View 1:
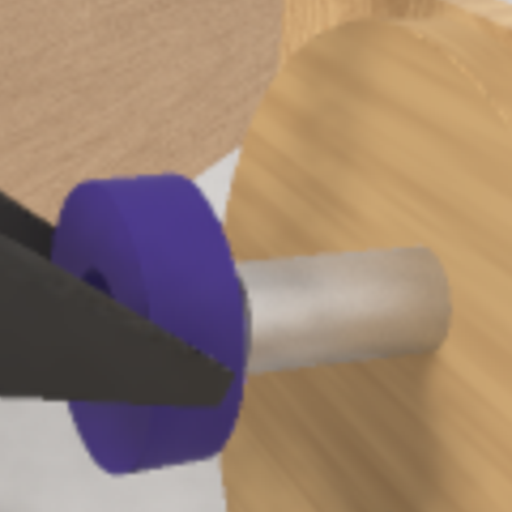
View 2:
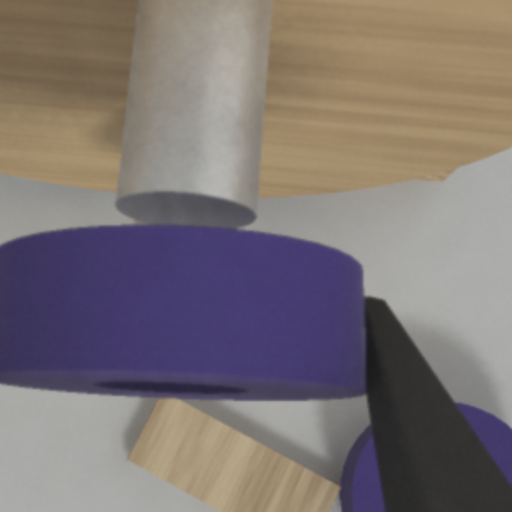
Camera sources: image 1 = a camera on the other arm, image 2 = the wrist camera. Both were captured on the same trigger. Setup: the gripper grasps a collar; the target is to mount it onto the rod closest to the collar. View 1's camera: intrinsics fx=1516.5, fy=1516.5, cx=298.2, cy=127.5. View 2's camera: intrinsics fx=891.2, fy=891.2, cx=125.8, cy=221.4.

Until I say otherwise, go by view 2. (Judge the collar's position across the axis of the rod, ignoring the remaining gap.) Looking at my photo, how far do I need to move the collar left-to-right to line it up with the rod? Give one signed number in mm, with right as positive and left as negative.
+0.9 mm
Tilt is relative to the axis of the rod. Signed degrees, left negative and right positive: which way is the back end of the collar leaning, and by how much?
+3.5°
